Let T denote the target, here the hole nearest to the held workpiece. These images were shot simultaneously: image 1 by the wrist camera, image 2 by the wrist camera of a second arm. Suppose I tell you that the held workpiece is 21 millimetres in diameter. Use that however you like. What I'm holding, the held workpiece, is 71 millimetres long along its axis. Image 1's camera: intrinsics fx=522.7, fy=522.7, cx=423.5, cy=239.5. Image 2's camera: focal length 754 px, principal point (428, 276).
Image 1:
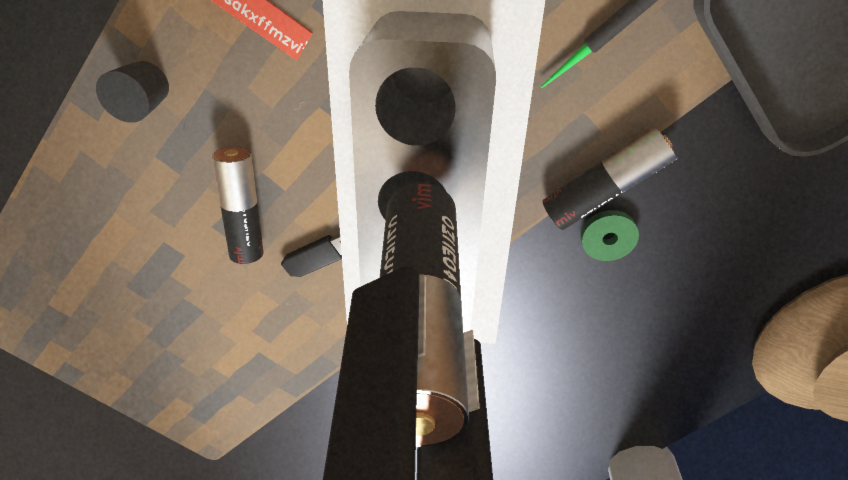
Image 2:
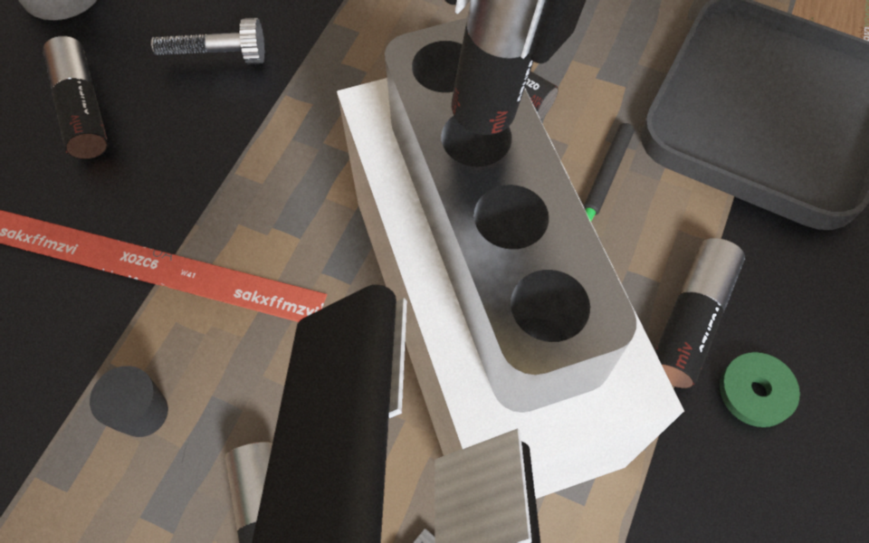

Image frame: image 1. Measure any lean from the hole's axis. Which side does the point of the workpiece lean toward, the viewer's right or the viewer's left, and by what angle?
The viewer's left, 4.5°
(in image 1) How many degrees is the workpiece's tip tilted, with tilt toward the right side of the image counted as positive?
-4.5°
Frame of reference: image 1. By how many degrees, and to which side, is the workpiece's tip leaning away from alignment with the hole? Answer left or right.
4.5 degrees, left
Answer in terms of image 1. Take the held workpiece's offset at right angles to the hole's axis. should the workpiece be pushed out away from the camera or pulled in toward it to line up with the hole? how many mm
pushed out away from the camera, 4 mm
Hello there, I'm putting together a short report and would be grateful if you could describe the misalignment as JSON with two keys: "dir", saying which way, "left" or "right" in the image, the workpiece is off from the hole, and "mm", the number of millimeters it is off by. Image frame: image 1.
{"dir": "right", "mm": 3}
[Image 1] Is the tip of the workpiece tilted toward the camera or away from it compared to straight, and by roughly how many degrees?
Toward the camera, 5.5°
